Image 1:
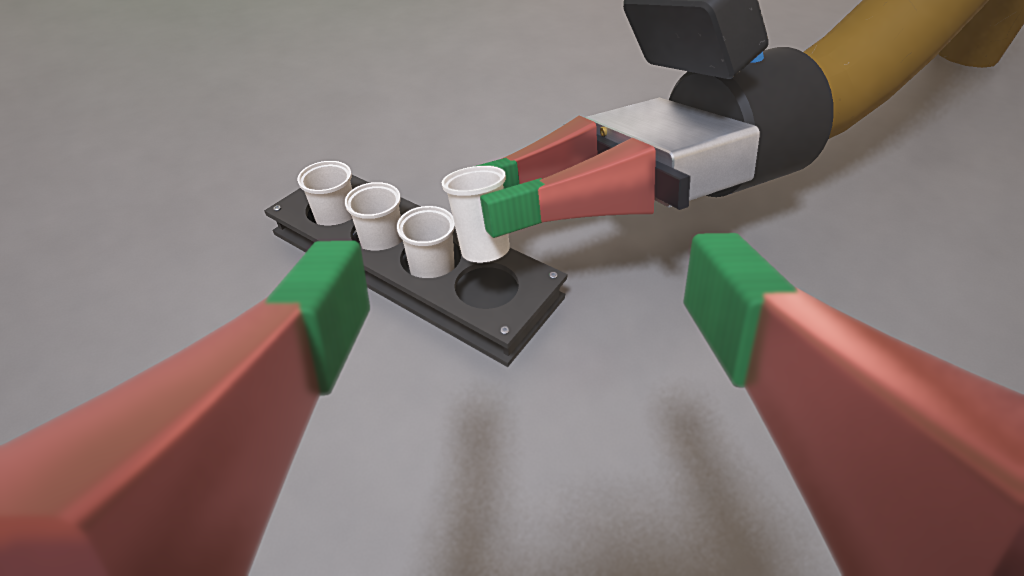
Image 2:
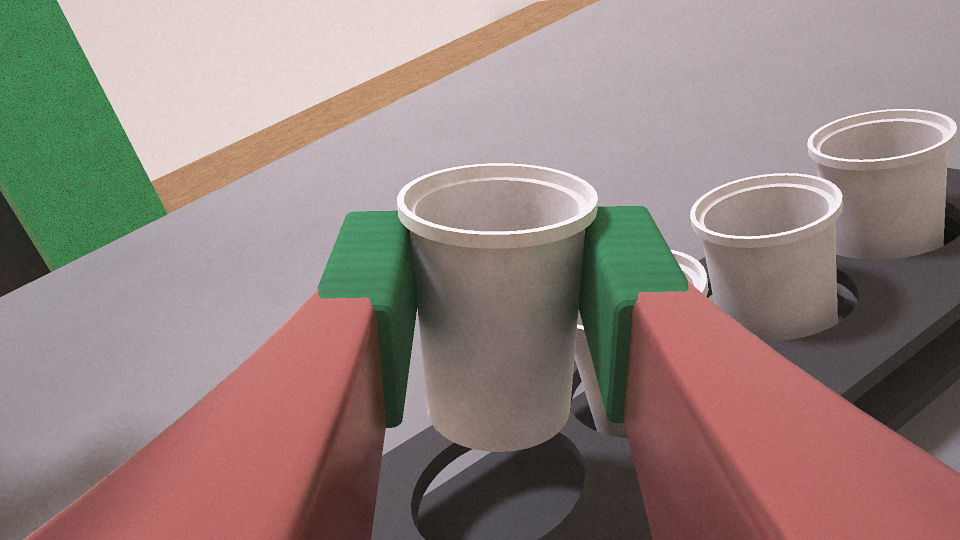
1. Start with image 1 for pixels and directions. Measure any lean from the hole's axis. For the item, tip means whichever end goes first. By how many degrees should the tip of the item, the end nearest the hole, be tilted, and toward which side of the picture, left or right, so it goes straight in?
6° to the left

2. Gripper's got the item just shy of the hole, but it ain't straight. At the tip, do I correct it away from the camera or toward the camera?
Away

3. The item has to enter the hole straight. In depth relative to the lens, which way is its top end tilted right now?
Away from the lens

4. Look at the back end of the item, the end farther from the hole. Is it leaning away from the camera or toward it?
Away

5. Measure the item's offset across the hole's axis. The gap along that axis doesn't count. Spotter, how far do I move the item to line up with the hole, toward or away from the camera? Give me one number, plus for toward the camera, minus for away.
+6 mm
